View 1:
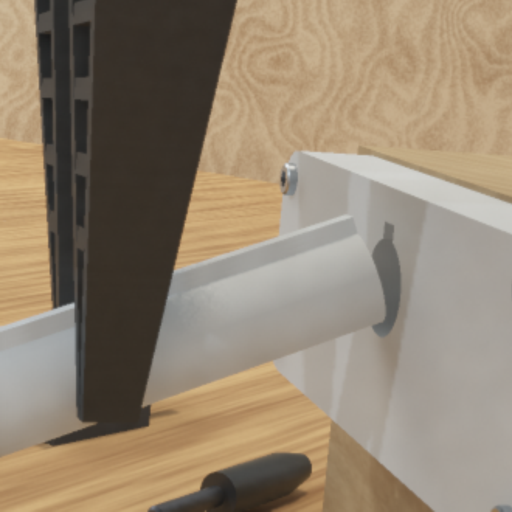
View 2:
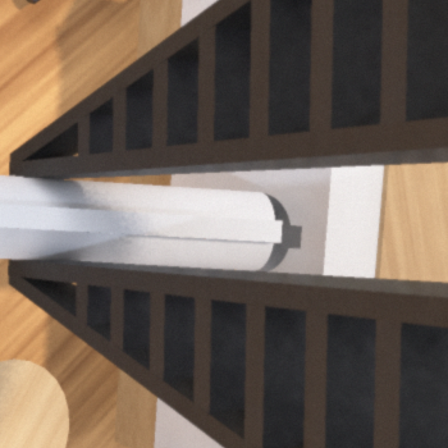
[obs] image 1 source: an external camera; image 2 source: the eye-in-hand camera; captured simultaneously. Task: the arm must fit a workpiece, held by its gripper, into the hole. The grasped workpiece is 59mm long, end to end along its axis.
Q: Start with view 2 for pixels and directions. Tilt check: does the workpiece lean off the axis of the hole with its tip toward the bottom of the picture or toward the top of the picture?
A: down
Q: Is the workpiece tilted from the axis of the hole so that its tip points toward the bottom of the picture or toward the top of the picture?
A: down
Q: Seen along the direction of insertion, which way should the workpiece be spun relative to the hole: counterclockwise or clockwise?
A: It should be spun clockwise.
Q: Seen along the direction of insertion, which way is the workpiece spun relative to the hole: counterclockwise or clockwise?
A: It's spun counterclockwise.
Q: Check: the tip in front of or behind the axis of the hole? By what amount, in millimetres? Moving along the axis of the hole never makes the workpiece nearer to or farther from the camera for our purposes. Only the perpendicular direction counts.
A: 1.6 mm in front
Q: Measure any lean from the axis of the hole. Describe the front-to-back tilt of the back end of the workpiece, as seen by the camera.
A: Leaning away from the camera
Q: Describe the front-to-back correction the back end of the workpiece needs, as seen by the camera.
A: Leaning toward the camera
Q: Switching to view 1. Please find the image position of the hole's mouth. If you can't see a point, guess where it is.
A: [383, 287]
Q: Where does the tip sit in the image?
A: [366, 276]
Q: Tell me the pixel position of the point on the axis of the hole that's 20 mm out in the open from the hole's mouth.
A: [255, 284]
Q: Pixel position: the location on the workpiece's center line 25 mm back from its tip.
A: [208, 330]
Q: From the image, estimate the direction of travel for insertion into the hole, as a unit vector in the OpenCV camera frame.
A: [0.91, 0.07, 0.42]
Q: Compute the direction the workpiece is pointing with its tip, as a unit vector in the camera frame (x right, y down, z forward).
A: [0.89, -0.29, 0.35]
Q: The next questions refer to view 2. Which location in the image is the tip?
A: [256, 231]
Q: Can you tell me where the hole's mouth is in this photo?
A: [259, 233]
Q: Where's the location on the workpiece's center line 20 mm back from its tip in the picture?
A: [154, 225]
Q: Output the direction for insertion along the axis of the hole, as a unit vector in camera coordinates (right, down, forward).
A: [0.85, -0.01, 0.52]
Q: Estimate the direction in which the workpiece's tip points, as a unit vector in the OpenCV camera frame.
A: [0.98, 0.05, 0.19]
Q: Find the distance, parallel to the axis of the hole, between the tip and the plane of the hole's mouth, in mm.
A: 2.7 mm
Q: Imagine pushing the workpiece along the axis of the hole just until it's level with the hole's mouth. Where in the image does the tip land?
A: [266, 231]
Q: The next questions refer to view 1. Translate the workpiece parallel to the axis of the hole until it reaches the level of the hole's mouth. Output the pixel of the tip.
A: [383, 276]
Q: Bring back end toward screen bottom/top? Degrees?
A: Toward screen top, 20°
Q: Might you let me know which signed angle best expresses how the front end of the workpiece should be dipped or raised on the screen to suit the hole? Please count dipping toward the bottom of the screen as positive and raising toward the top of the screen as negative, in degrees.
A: +20°
